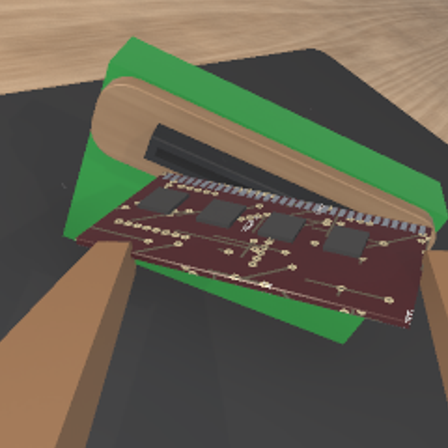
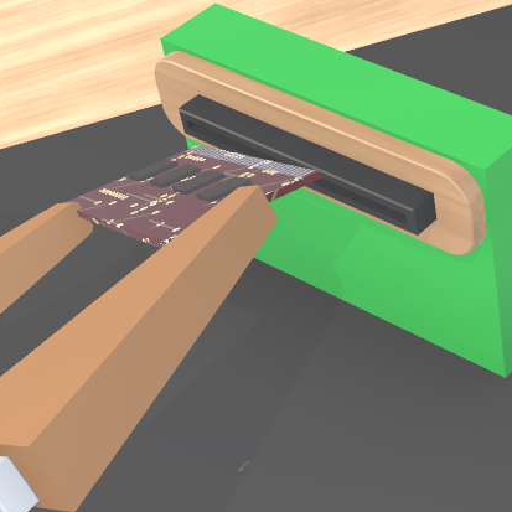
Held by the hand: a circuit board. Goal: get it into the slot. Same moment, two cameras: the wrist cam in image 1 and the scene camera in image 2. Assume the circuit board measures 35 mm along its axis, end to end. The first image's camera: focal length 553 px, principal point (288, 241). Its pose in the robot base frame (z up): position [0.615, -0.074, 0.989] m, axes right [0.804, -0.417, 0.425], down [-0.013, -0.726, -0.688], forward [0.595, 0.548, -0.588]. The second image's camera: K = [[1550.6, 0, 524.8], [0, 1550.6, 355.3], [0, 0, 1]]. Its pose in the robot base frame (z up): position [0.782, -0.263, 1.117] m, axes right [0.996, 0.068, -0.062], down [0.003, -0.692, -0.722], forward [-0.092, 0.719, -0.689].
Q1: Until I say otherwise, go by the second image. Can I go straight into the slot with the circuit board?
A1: No. Swing the circuit board's tail end 11.7° down in the image and 11.1° closer to the camera, pivoting on its leading end. Twist it 23.1° clockwise, as seen from its tail end. Move the circuit board 6.5 mm down in the image and 5.8 mm farther from the camera. Then slide it straight in.
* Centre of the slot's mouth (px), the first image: (279, 205)
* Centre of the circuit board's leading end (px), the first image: (290, 200)
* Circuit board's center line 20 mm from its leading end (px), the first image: (259, 241)
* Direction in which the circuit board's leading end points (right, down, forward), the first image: [0.32, -0.47, 0.82]
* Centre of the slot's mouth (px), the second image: (292, 170)
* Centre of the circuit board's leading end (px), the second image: (255, 159)
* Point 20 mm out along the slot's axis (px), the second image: (229, 217)
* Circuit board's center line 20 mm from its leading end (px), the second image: (173, 196)
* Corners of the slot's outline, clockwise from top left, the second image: (187, 120), (404, 214), (406, 224), (189, 129)
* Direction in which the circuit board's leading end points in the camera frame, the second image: [0.79, -0.44, 0.42]
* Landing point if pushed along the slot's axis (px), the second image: (284, 137)
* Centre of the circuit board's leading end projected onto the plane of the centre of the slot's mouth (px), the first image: (293, 179)
